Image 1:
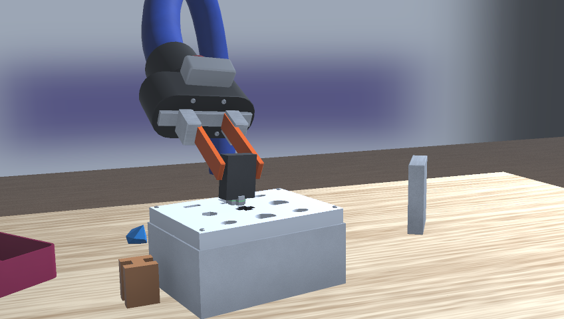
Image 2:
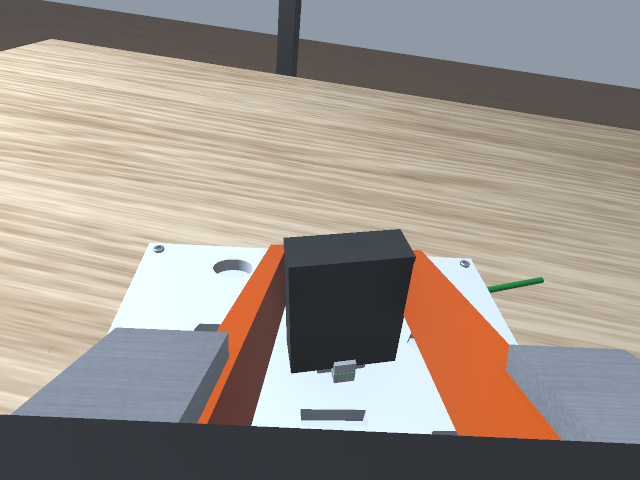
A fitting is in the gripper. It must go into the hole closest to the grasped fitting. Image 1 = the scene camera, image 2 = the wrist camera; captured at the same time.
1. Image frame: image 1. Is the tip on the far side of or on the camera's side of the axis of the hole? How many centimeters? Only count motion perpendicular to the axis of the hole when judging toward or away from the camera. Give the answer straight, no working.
Far side, 0.87 cm
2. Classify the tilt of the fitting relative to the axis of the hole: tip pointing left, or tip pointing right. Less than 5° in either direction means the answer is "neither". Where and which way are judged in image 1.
neither
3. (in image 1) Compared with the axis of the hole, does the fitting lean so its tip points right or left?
Left
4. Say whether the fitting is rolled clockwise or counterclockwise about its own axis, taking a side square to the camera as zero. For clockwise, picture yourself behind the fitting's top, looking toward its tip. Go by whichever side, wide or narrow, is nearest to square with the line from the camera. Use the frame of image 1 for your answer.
Counterclockwise
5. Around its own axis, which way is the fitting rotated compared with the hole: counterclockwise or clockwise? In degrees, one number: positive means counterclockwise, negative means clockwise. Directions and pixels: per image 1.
6
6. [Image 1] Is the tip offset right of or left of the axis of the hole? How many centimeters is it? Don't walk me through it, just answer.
Left, 0.79 cm
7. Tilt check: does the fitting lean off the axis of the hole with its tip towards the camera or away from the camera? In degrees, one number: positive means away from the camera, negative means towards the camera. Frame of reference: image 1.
-2
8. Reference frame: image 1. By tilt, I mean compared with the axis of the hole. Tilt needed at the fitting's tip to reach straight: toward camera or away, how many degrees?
Away, 2°
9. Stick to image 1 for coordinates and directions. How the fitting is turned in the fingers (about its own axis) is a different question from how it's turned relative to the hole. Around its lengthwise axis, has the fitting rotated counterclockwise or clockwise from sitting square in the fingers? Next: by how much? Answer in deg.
Counterclockwise, 11°
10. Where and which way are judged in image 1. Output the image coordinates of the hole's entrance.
x=245, y=208
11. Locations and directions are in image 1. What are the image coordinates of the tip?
x=236, y=204
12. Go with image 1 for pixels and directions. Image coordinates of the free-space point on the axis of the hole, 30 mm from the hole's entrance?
x=244, y=176
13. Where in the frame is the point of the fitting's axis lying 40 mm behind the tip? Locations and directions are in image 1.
x=238, y=162
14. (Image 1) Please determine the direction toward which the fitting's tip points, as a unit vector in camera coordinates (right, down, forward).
[-0.05, 0.99, 0.13]
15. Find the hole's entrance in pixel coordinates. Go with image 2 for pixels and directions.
x=327, y=339
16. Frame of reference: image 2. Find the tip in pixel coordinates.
x=338, y=362
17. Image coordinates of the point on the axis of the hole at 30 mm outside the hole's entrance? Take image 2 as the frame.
x=338, y=275
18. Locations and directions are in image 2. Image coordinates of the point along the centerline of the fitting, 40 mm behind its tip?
x=346, y=269
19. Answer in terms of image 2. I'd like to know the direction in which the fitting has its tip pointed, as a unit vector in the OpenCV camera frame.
[-0.02, 0.81, 0.58]
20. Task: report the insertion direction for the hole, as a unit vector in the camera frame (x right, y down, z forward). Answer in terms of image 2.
[-0.10, 0.81, 0.58]
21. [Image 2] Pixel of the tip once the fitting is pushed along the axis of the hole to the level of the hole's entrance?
x=338, y=366
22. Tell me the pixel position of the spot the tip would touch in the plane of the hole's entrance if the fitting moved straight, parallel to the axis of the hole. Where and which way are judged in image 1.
x=236, y=206
